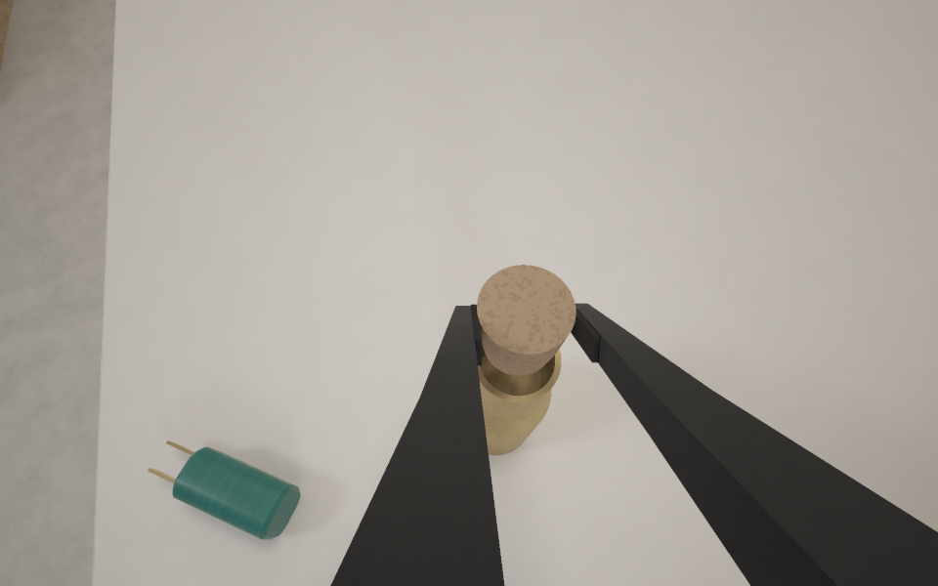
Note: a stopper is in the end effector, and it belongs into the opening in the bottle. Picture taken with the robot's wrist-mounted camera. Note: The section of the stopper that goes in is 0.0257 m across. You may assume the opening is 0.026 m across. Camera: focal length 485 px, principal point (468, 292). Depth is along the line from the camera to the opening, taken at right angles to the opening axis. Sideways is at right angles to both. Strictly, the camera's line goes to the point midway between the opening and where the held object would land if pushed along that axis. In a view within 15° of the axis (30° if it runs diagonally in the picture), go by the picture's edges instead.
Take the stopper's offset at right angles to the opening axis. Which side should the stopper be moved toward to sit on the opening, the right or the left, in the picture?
right
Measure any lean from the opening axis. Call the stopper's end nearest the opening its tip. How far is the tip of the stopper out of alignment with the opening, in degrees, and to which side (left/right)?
2 degrees, right
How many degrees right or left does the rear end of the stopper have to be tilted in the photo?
2° right.
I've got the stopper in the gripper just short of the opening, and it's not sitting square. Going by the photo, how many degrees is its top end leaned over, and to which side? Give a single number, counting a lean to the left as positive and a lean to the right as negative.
2°
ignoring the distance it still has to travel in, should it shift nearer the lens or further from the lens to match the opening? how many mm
nearer the lens, 1.5 mm
